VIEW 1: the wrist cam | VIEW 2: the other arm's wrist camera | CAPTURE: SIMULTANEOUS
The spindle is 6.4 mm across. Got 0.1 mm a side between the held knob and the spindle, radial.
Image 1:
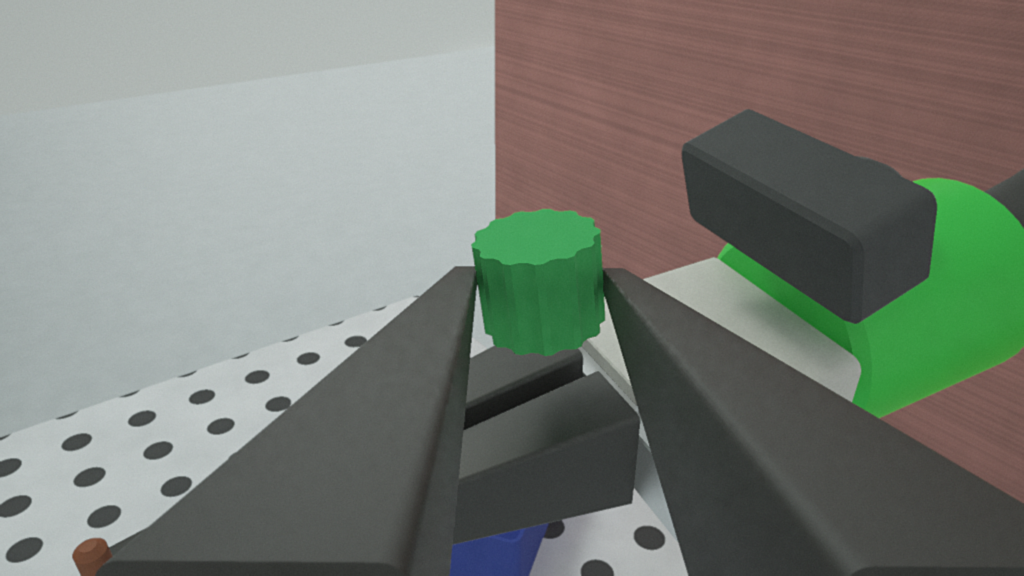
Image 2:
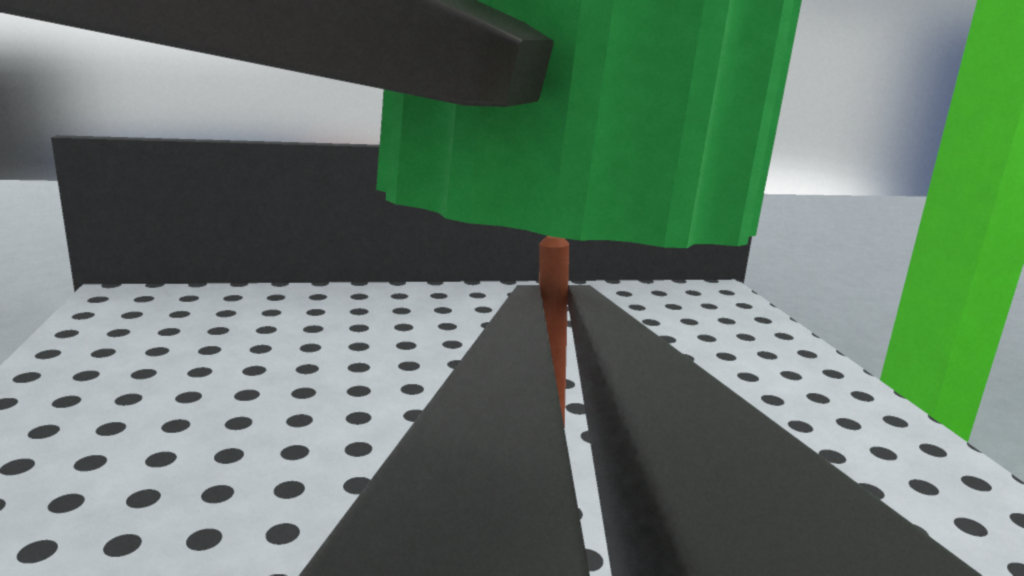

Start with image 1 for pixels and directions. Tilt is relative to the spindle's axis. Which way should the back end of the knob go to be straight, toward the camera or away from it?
Toward the camera, by 6°.
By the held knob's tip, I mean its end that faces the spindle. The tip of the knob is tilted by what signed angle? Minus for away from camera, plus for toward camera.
+6°
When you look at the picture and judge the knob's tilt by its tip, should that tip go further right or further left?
The tip should go further left.
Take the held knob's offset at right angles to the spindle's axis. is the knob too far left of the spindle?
no
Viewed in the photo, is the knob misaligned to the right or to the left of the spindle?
Right
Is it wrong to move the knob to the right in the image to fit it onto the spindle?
Yes
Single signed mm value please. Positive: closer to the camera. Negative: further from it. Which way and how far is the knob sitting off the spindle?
-9.9
